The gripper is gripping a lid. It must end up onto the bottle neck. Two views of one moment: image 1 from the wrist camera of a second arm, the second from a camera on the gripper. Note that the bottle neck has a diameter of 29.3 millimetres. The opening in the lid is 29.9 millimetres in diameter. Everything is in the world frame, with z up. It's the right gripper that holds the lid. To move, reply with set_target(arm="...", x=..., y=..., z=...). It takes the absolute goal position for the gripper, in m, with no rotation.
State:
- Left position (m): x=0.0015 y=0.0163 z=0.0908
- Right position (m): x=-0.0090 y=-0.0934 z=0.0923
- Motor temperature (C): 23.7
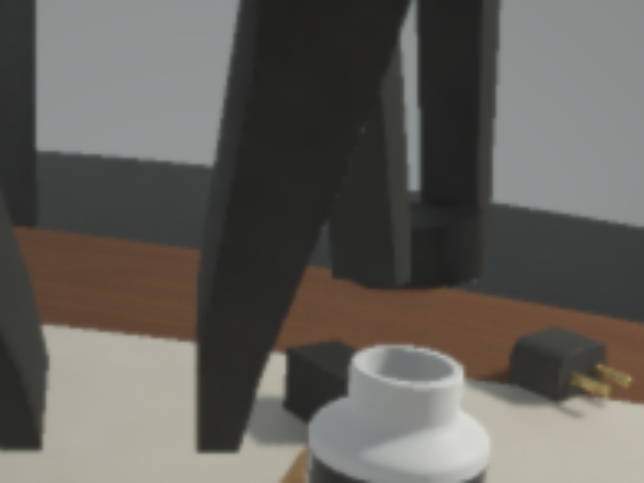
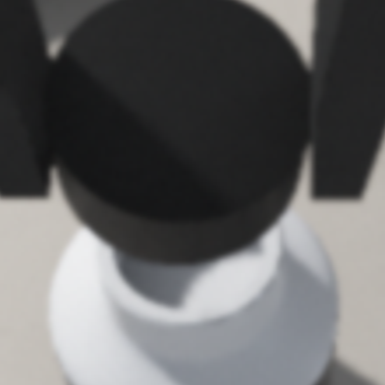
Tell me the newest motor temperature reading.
23.7 C
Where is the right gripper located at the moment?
x=-0.0090 y=-0.0934 z=0.0923
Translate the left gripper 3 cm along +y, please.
set_target(arm="left", x=0.0015, y=0.0463, z=0.0908)
